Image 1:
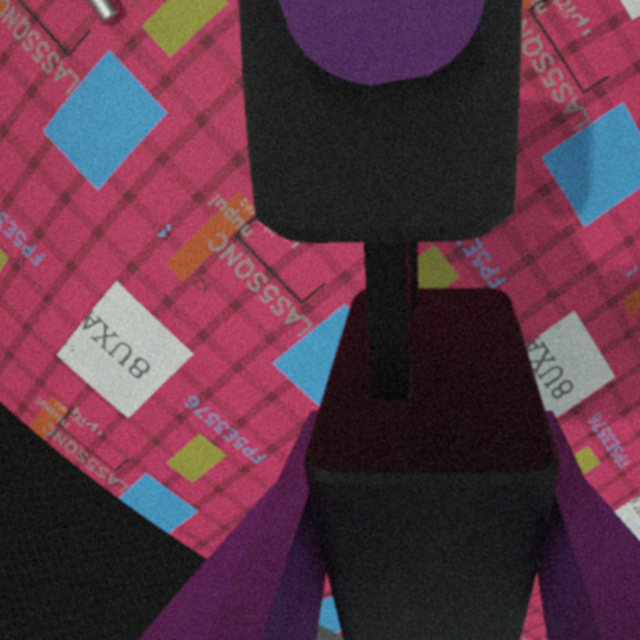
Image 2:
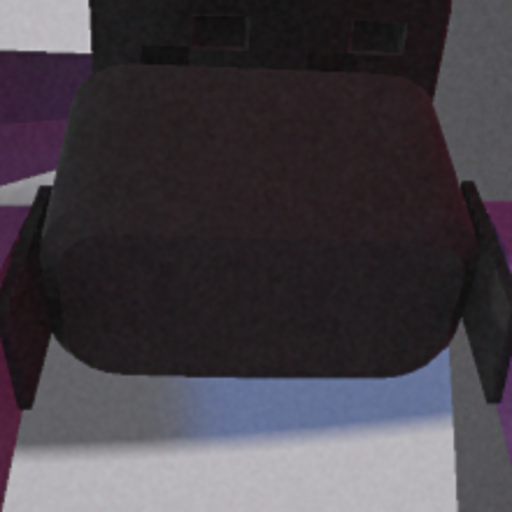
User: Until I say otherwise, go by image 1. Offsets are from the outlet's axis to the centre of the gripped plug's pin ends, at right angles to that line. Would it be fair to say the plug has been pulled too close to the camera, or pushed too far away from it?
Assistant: pulled
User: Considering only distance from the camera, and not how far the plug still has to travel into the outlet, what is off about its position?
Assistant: It is too close to the camera
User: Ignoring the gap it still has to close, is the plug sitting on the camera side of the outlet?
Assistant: Yes
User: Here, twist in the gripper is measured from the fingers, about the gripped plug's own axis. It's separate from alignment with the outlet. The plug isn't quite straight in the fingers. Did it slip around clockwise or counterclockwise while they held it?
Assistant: It slipped around clockwise, 4 degrees.
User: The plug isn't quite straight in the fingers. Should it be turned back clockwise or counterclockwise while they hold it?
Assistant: It should be turned back counterclockwise, 4 degrees.
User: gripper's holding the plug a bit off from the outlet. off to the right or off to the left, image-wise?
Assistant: to the right
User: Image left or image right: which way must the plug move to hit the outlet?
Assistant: Image left
